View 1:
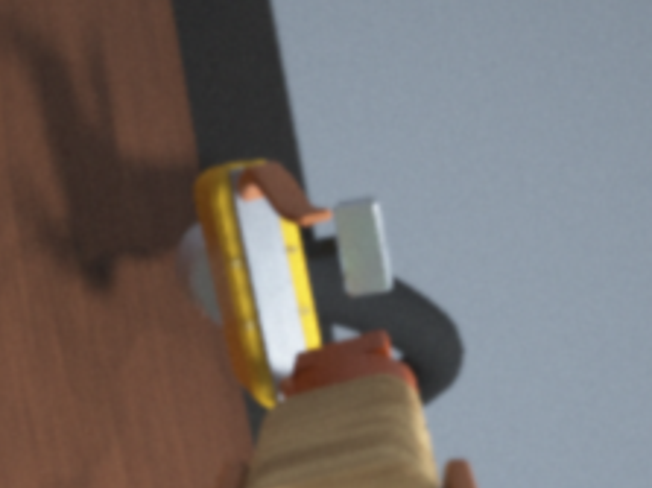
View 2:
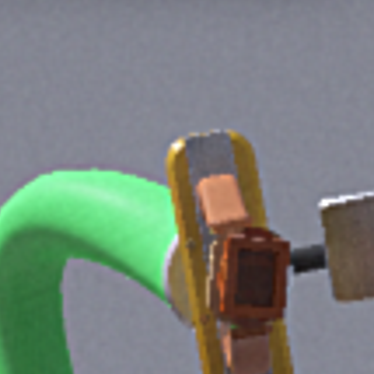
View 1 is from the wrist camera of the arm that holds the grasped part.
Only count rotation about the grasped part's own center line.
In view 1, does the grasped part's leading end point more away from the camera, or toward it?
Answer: away
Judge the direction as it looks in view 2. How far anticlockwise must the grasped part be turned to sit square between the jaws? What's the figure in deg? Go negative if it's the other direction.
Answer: 15
